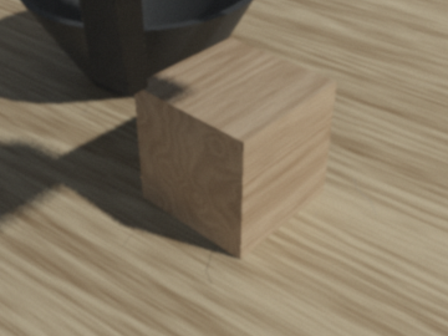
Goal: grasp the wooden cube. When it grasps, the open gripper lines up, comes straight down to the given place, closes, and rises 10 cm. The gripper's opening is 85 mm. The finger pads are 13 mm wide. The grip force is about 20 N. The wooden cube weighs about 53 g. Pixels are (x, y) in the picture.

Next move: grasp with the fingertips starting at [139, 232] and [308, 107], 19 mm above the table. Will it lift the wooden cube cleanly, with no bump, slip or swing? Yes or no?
Yes
